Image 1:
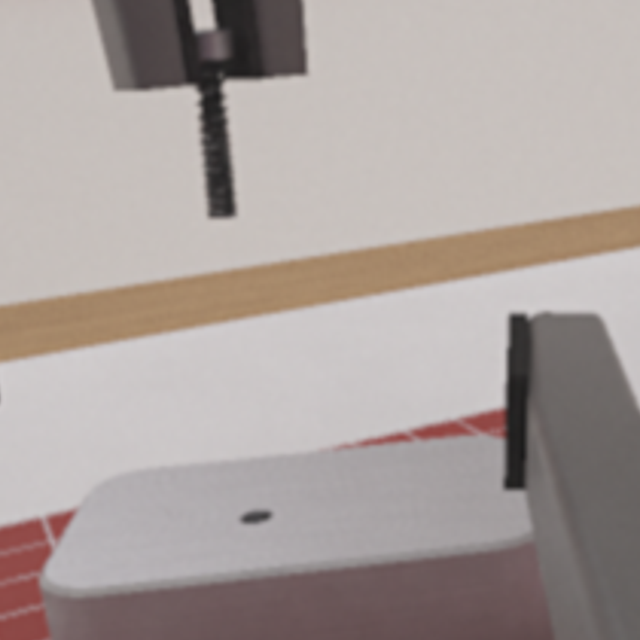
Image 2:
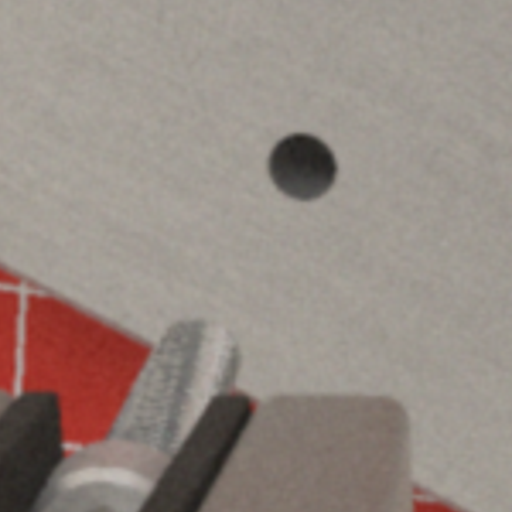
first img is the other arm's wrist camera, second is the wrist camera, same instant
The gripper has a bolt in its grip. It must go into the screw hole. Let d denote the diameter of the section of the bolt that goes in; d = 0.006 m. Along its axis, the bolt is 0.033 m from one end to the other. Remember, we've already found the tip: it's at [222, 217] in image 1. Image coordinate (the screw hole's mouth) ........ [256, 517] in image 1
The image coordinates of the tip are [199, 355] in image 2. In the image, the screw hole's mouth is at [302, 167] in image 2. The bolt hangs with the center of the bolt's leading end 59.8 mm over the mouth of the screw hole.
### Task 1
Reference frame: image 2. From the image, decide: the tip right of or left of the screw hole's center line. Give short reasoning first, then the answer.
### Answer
Tip at [199, 355], screw hole at [302, 167]
Gap along the axis ≈ 59.8 mm
Pushed straight in, it lands at [318, 160]
Its miss has a component of 16.6 px right
Scale that way ≈ 10.5 px/mm
Offset = 16.6 / 10.5 = 1.6 mm
Final answer: right

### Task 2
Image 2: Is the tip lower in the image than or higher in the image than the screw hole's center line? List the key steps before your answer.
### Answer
Tip at [199, 355], screw hole at [302, 167]
Gap along the axis ≈ 59.8 mm
Pushed straight in, it lands at [318, 160]
Its miss has a component of 6.3 px up in the image
Scale that way ≈ 10.36 px/mm
Offset = 6.3 / 10.36 = 0.6 mm
Final answer: higher

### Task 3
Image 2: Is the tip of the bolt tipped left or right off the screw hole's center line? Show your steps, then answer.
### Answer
Tip at [199, 355]
20 mm back along its center line: [149, 460]
If it were straight, that would be at [137, 455]
The difference has a component of 10.9 px right
At about 16.21 px/mm, that's 10.9 / 16.21 = 0.7 mm
Its tail end leans asin(0.7 / 20) = 2° that way, so its tip points left
Final answer: left

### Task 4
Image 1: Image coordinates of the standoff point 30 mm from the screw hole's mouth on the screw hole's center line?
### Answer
[236, 373]

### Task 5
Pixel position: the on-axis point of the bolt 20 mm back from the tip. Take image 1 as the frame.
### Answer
[212, 106]

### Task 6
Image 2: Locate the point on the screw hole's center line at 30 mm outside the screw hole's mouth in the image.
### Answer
[249, 250]

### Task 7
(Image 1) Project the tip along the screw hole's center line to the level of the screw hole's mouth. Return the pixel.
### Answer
[262, 513]

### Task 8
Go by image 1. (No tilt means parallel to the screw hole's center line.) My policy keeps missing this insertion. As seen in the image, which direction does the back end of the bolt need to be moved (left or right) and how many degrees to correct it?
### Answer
Left, 2 degrees

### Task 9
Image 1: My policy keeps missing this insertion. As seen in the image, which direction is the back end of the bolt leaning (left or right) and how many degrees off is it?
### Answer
Right, 2 degrees
